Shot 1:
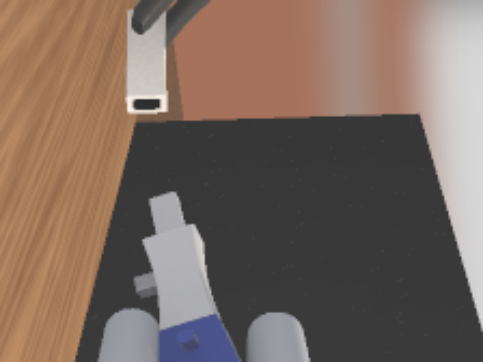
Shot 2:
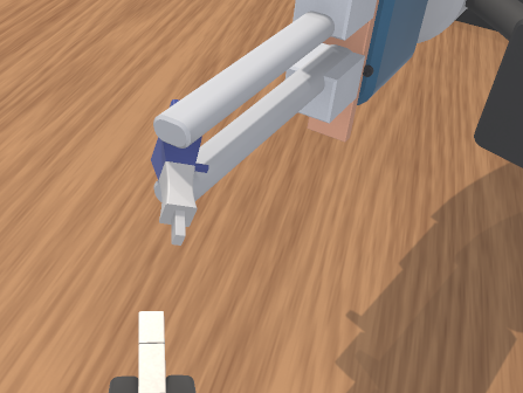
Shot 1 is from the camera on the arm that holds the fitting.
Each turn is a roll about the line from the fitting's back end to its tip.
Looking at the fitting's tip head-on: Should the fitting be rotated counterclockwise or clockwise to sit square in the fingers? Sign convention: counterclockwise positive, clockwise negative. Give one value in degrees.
+13
